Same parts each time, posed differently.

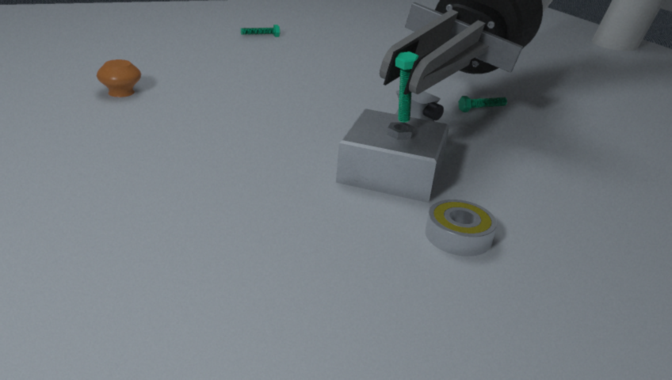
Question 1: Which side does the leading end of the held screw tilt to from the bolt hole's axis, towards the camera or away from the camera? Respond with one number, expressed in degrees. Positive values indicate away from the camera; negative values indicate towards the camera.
8
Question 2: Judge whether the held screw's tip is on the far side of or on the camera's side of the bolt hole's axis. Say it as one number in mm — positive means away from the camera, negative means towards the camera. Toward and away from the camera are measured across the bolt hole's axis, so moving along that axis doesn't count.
4
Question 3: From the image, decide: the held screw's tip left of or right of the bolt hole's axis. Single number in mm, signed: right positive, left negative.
1
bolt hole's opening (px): (401, 127)
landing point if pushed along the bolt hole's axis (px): (403, 125)

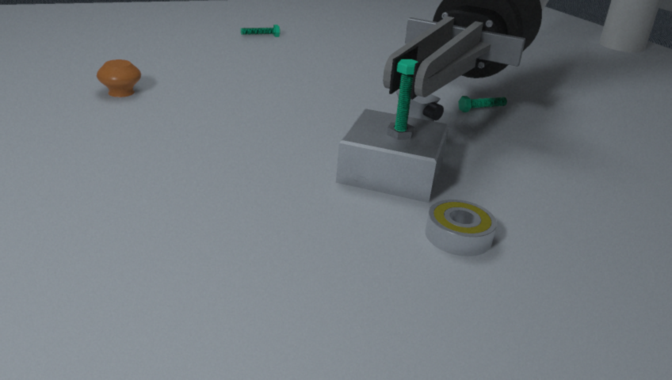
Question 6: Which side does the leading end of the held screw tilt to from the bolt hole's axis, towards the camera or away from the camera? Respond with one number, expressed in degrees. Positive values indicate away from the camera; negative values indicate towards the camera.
0
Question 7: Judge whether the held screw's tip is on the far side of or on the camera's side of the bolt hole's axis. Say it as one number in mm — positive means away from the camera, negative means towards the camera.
-4
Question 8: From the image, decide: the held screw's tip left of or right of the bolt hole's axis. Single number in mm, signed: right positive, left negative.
0
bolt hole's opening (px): (401, 127)
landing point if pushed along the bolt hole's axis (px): (400, 129)

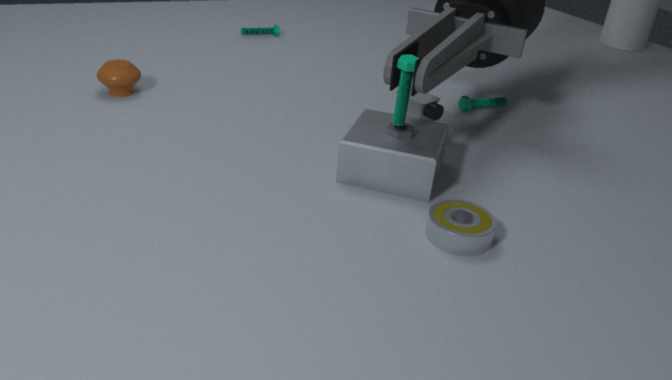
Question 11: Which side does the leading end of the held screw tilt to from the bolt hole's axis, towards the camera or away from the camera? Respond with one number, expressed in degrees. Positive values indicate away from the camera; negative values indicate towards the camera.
6
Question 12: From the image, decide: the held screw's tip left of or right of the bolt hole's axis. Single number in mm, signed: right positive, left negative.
-2
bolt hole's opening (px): (401, 127)
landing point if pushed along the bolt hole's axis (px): (397, 126)

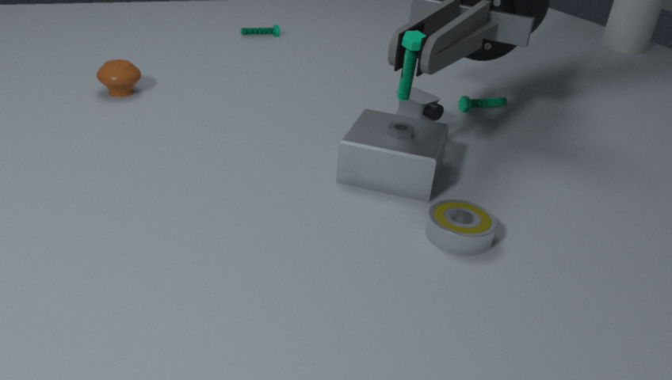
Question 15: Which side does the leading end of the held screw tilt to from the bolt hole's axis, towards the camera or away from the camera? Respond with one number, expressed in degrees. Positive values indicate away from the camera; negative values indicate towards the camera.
17
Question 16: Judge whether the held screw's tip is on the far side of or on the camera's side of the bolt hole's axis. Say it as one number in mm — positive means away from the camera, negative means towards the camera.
1
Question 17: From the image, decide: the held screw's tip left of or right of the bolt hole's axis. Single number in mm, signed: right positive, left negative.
-2
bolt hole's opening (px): (401, 127)
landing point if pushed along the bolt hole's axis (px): (398, 126)

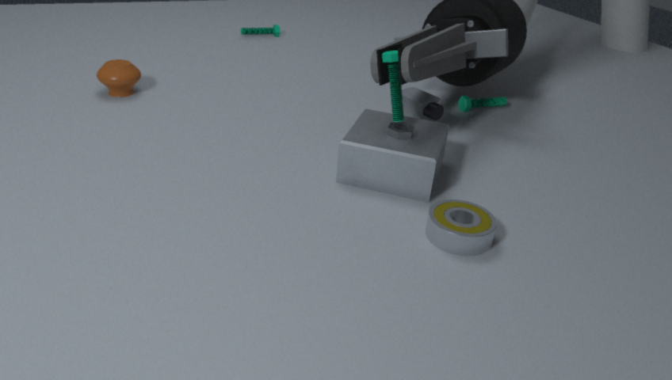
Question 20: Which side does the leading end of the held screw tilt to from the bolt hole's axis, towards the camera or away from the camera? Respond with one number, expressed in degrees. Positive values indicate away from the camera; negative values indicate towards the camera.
-11
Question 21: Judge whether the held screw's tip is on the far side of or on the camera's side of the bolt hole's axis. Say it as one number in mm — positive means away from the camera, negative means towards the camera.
3
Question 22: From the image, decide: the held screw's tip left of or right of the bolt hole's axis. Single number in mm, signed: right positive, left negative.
-2
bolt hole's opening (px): (401, 127)
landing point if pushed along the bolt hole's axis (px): (397, 124)

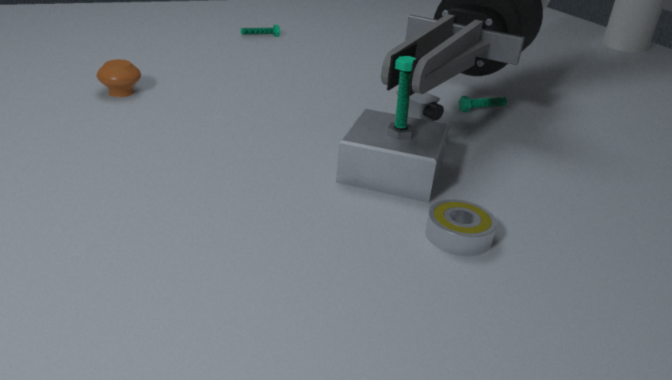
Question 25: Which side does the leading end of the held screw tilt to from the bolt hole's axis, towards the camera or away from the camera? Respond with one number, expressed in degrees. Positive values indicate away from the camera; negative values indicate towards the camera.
0
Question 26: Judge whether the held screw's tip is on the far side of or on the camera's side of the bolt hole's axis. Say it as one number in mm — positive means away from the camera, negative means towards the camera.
0
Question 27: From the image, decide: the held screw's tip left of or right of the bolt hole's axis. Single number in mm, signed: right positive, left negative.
0
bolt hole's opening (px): (401, 127)
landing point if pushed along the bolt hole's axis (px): (400, 127)

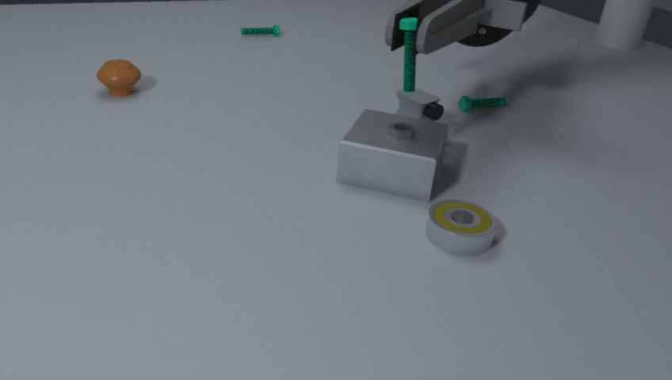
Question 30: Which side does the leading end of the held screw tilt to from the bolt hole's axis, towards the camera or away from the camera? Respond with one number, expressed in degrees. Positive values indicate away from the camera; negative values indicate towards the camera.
-6
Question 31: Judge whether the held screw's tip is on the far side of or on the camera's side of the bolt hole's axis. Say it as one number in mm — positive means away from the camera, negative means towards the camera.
4
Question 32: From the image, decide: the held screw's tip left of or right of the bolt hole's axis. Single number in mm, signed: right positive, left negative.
2
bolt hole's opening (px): (401, 127)
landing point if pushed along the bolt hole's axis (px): (403, 125)

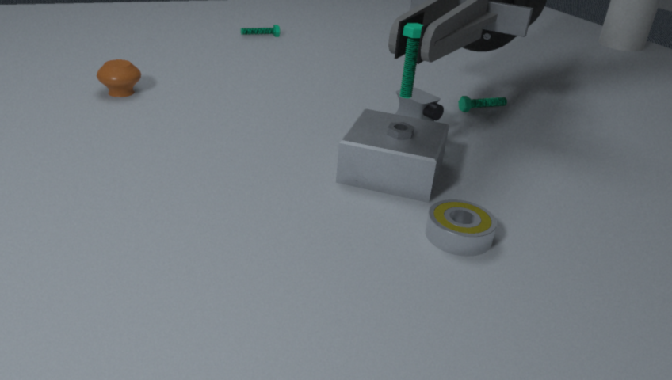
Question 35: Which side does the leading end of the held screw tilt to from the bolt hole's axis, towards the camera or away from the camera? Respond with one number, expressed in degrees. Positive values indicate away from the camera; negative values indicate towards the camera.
0
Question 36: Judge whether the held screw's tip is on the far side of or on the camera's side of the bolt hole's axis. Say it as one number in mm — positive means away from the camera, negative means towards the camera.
0
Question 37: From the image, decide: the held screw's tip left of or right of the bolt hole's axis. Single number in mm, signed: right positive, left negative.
0
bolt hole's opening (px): (401, 127)
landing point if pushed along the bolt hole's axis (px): (401, 127)
